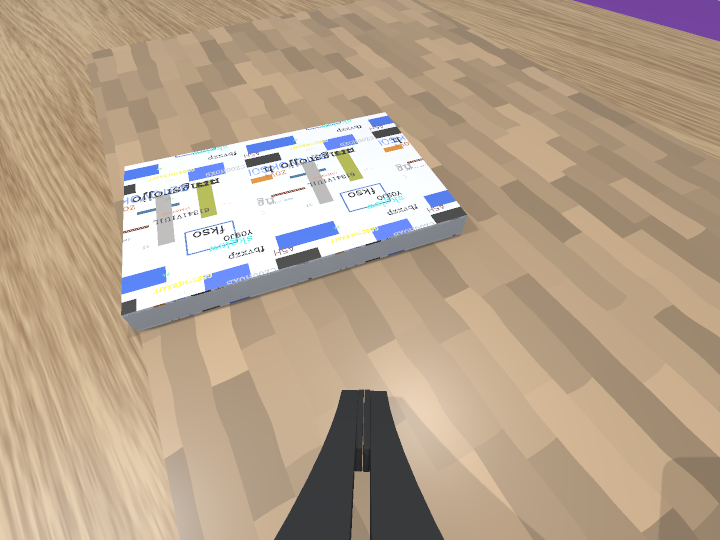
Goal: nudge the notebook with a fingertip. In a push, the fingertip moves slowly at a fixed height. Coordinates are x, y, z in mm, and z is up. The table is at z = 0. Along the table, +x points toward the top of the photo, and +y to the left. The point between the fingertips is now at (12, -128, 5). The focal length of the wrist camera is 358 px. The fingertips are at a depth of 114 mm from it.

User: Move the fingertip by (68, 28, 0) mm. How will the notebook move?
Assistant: It slides along with almost no turn.
